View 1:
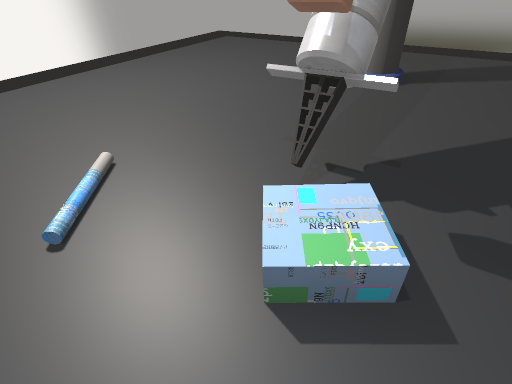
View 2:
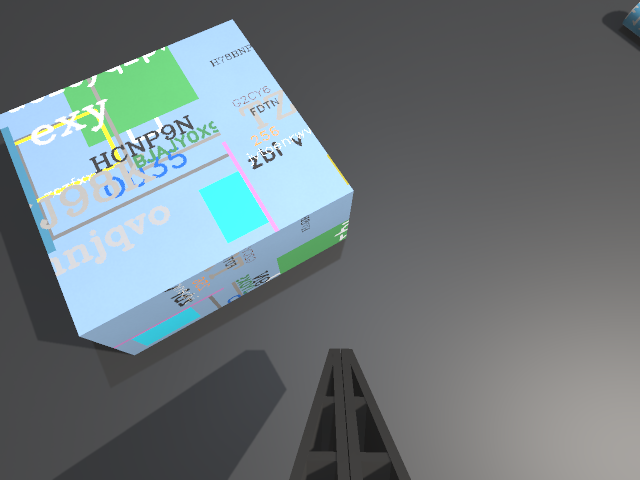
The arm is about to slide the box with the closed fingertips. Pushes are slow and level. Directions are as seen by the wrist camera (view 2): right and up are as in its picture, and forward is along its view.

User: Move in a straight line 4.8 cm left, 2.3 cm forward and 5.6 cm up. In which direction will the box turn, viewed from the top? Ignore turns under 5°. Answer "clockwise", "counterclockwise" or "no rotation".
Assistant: no rotation

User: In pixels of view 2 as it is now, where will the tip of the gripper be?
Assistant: (196, 185)

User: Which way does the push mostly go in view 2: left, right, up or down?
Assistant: up

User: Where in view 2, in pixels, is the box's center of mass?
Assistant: (185, 182)
